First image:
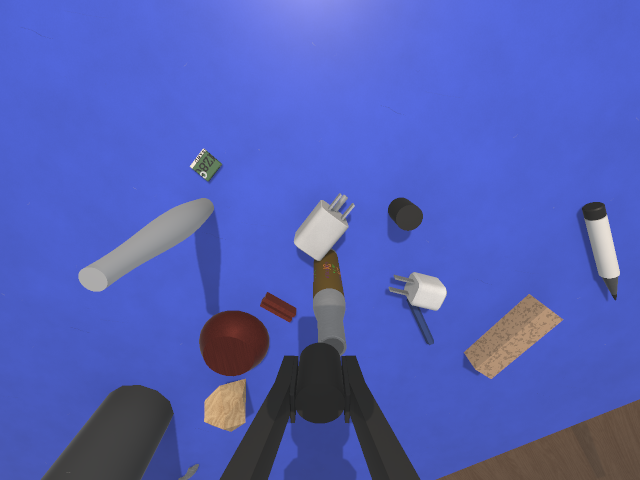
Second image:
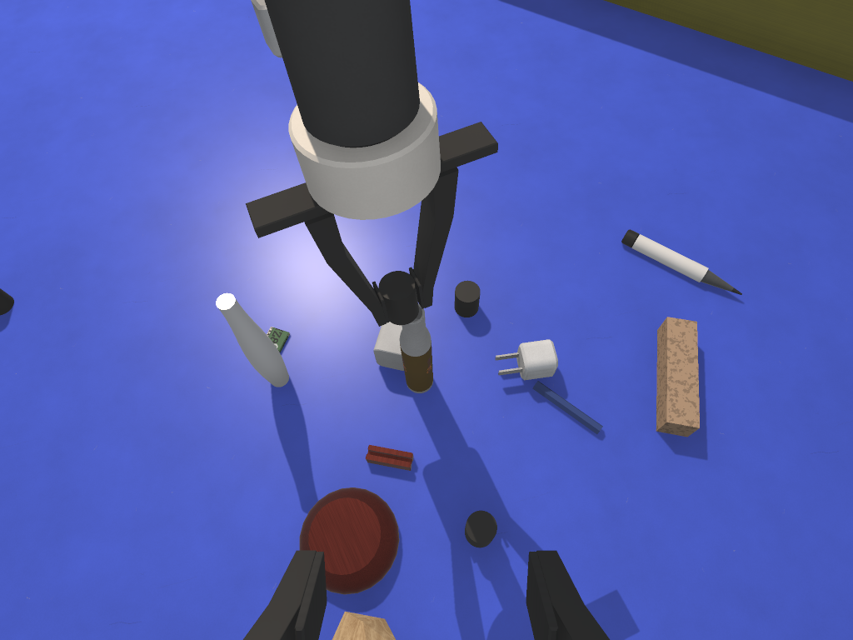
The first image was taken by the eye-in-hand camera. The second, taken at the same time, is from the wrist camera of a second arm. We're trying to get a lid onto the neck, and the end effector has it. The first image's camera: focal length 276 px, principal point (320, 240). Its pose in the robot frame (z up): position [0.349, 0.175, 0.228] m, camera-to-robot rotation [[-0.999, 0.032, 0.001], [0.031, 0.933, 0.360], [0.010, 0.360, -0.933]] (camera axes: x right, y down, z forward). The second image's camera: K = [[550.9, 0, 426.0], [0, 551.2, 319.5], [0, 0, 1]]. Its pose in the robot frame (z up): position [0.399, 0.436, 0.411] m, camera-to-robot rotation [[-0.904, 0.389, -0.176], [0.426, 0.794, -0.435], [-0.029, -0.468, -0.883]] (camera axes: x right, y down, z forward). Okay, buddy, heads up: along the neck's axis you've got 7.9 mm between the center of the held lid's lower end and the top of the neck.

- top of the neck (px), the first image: (332, 347)
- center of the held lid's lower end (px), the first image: (320, 359)
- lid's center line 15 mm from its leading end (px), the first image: (320, 382)
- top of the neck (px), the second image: (412, 312)
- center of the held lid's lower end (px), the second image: (402, 311)
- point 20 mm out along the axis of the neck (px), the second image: (410, 296)
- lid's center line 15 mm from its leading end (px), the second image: (399, 296)
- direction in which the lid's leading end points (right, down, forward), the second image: [0.08, 0.54, 0.84]
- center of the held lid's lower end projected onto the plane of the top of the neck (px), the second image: (402, 317)
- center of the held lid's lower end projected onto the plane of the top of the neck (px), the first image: (319, 348)

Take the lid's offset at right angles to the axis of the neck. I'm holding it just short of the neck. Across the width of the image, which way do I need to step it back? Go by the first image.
To the right.

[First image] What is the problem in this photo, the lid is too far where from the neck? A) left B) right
A

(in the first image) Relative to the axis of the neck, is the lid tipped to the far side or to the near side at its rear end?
near side

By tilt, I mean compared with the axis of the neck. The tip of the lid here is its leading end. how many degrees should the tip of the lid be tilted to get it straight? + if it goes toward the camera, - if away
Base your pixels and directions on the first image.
+5°
